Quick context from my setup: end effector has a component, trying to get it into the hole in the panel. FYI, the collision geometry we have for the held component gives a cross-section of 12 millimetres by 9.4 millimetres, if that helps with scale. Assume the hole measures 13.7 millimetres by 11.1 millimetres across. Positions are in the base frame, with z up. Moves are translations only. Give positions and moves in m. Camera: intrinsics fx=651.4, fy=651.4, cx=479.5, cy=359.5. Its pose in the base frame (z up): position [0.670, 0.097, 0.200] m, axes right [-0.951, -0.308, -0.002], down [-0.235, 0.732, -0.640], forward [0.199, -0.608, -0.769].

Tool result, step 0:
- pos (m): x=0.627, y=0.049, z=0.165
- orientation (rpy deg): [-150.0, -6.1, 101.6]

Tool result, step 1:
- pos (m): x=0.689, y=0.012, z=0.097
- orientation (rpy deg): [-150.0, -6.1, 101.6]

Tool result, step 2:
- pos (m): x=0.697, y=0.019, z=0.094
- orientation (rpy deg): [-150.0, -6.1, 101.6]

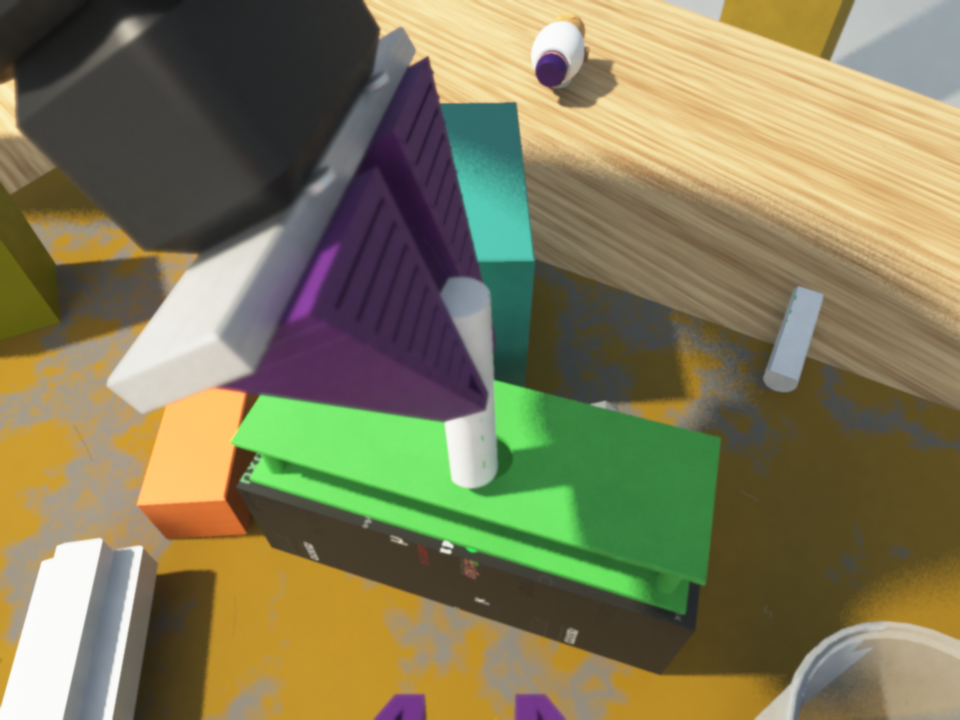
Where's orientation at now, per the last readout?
[-150.0, -6.1, 101.6]

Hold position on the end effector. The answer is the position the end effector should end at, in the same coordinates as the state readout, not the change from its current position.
x=0.697, y=0.019, z=0.094

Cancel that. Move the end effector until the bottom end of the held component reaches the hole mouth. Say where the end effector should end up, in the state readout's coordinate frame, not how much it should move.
x=0.696, y=0.013, z=0.090
